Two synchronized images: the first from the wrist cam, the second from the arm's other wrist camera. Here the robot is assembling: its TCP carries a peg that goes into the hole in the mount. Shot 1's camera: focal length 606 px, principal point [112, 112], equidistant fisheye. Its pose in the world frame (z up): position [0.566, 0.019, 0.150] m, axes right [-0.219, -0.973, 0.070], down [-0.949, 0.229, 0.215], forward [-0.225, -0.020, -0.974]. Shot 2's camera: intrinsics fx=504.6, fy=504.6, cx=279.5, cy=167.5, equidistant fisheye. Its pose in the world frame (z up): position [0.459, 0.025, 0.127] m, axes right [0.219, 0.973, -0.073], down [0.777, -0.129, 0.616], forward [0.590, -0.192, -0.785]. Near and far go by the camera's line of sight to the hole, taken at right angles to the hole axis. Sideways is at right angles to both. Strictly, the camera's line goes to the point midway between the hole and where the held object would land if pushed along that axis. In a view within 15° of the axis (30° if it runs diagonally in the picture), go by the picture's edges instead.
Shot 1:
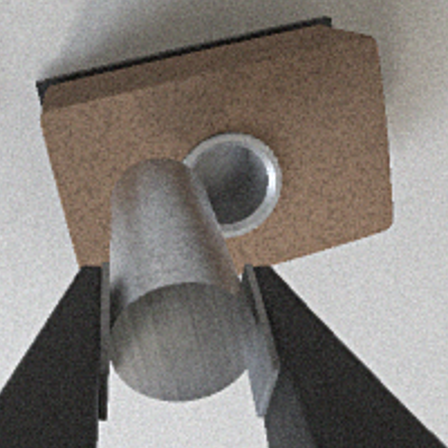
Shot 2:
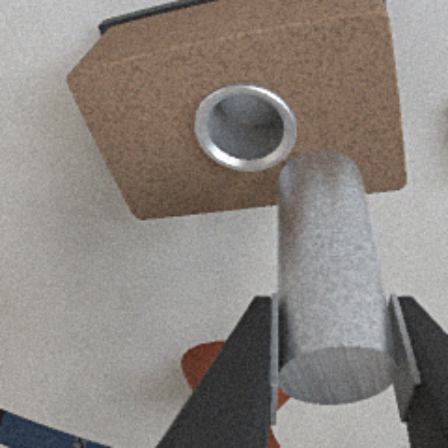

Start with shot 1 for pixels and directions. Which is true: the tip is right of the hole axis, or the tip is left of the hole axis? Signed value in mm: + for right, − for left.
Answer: -13.5
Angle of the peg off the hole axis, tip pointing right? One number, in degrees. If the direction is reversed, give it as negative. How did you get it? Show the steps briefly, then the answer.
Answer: Tip at [158, 202]
30 mm back along its center line: [173, 285]
If it were straight, that would be at [190, 280]
The difference has a component of 16.8 px left
At about 7.31 px/mm, that's 16.8 / 7.31 = 2.3 mm
Its back end leans asin(2.3 / 30) = 4° that way, so its tip points right
So: 4
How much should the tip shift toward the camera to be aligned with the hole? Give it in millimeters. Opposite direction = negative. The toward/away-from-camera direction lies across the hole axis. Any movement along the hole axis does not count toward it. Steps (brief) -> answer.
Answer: Shot 1: tip at [158, 202], hole at [230, 187]
Shot 2: tip at [320, 185], hole at [244, 132]
Let g be the gap along the axis, d the offset away from shot 1's camera, and s the offset to the right in shot 1
s ≈ -13.5 mm
In shot 1 it looks -5.7 mm out along the axis: 0.42 g + 0.9 d + 0.11 s = -5.7
In shot 2 it looks 7.1 mm out along the axis: 0.57 g - 0.59 d + 0.57 s = 7.1
Solving: g = 14.2 mm, d = -11.3 mm
So: -11.3
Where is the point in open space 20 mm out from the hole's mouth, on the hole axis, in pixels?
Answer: [258, 224]
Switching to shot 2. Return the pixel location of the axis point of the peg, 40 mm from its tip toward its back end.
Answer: [336, 353]
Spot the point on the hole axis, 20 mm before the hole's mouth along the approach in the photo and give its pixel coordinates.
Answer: [231, 189]
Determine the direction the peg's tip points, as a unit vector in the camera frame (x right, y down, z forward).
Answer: [0.00, -0.60, 0.80]
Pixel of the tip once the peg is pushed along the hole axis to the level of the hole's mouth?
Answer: [320, 145]
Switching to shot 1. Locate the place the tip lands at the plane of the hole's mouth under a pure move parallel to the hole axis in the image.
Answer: [148, 178]
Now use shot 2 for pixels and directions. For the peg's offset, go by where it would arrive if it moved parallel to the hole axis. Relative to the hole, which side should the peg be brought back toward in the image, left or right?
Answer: Left
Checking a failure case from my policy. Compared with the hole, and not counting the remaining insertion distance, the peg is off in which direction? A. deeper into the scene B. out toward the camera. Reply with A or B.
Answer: A
